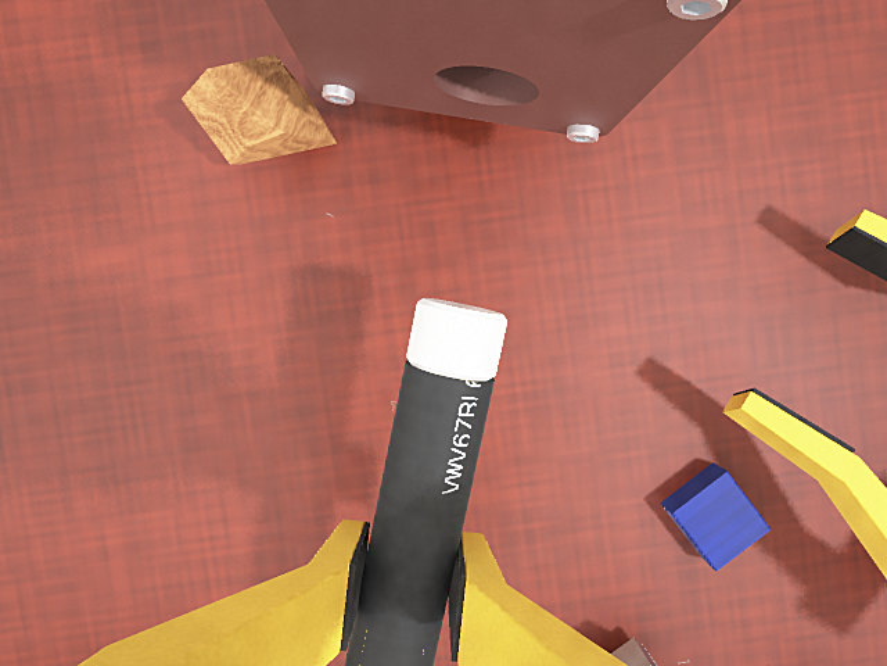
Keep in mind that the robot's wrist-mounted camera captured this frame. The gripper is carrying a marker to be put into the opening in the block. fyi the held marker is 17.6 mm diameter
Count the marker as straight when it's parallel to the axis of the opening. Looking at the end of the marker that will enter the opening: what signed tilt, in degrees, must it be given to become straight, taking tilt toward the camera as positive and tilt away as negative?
-3°
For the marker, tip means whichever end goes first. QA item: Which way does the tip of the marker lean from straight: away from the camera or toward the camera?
The tip leans 3° toward the camera.
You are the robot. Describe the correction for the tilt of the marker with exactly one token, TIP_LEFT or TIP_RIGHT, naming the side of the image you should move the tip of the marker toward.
TIP_LEFT
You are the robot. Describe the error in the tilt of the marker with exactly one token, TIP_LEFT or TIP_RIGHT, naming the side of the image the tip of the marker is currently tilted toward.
TIP_RIGHT
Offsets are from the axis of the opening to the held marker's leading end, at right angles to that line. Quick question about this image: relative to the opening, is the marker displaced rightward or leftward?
It's displaced rightward.
